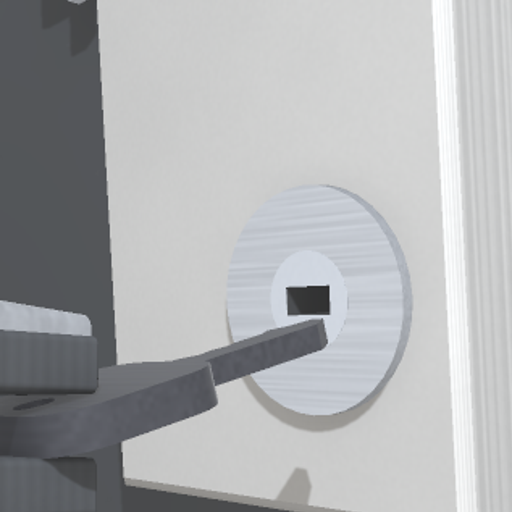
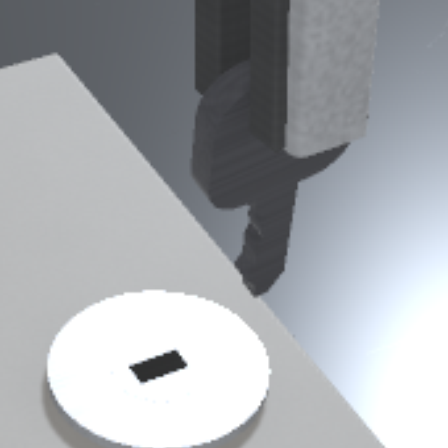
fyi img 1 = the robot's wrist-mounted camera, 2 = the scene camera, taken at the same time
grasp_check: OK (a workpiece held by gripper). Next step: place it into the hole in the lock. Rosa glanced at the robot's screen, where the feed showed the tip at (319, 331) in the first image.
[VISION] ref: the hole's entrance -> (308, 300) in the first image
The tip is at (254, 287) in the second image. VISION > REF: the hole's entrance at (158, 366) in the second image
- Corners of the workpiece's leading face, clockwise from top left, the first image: (311, 319), (323, 318), (328, 343), (316, 343)
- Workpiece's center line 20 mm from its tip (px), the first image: (173, 379)
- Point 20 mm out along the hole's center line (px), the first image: (183, 310)
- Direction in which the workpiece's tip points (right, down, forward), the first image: [0.82, -0.23, 0.53]
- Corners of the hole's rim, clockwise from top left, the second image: (127, 366), (176, 349), (189, 366), (141, 384)
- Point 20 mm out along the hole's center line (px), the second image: (164, 244)
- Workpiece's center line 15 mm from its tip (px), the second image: (266, 208)
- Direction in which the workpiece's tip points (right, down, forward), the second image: [-0.07, 0.63, 0.77]
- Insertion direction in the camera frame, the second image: [-0.05, 0.76, 0.65]
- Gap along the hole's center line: 11.1 mm
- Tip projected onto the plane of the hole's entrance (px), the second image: (249, 352)
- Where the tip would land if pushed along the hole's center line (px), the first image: (386, 324)
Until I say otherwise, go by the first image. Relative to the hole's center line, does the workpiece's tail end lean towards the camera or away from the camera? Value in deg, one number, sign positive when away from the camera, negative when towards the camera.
5
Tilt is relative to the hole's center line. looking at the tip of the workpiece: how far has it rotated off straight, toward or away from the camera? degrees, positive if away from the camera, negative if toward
-5°
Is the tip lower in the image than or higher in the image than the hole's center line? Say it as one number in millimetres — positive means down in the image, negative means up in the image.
3.5
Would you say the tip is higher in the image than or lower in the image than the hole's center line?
Lower
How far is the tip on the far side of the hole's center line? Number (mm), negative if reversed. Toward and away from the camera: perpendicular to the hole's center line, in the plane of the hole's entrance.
-11.1
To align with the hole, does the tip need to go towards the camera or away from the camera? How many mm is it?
11.1 mm away
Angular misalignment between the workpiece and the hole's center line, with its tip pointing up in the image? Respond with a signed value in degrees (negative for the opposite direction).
9
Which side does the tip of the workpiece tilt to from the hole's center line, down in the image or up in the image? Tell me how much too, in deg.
9 degrees up
